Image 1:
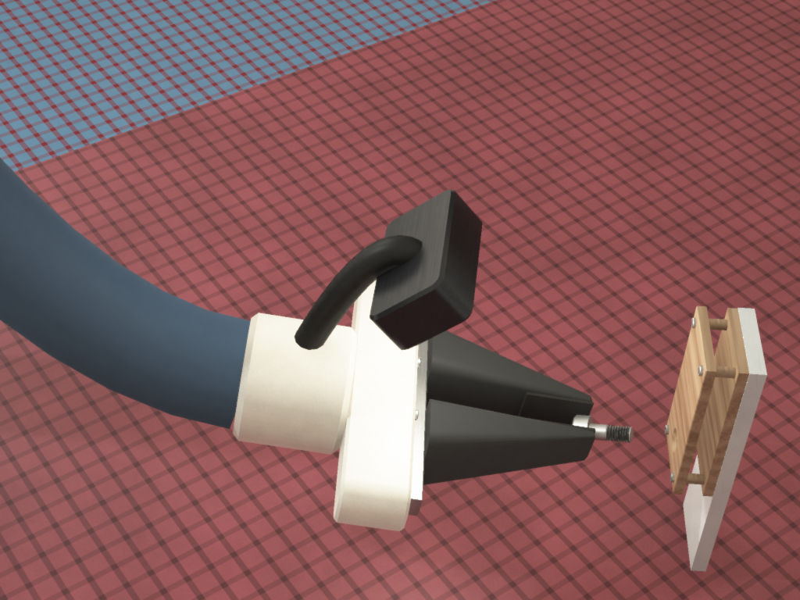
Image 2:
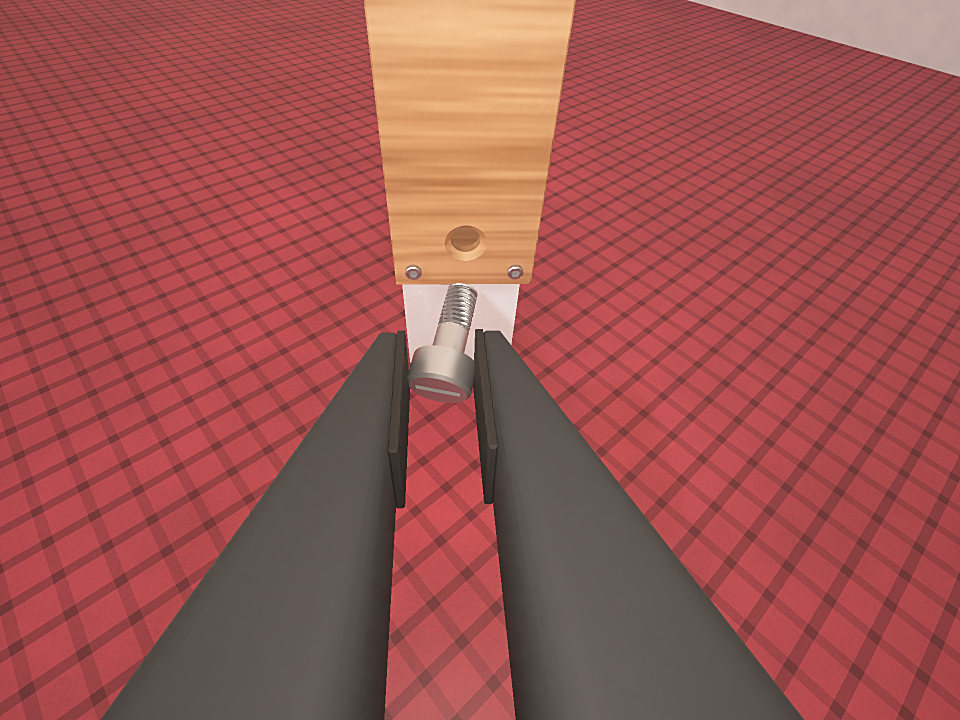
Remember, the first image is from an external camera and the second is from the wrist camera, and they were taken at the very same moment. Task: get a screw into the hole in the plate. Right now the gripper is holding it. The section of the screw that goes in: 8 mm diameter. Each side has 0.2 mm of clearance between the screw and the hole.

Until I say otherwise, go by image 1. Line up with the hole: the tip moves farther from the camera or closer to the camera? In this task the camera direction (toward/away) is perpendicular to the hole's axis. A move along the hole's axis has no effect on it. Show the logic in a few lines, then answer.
Image 1: tip at [631, 434], hole at [674, 440]
Image 2: tip at [462, 291], hole at [465, 243]
Let g be the gap along the axis, d the offset away from image 1's camera, and s the offset downward in image 1
s ≈ -1.4 mm
In image 1 it looks 20.2 mm out along the axis: 0.98 g + 0.18 d = 20.2
In image 2 it looks -1.5 mm across the axis (right is positive): -0.72 d + 0.69 s = -1.5
Solving: g = 20.5 mm, d = 0.7 mm
Answer: closer

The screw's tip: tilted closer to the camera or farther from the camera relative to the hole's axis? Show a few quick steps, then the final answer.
If it were straight, the screw would be seen about 81° from end-on
It's seen about 101° from end-on
Its rear end leans 101 - 81 = 20° farther from the camera, so its tip points closer to the camera
Answer: closer
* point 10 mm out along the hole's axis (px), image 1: [653, 439]
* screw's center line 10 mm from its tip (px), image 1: [611, 433]
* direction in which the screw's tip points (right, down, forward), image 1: [0.94, 0.04, -0.35]
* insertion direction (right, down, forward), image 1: [1.00, 0.06, -0.01]
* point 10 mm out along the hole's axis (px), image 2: [467, 266]
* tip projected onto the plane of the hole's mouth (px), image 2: [460, 242]
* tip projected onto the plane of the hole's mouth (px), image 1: [674, 437]

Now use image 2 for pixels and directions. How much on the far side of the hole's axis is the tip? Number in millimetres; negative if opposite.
-0.4
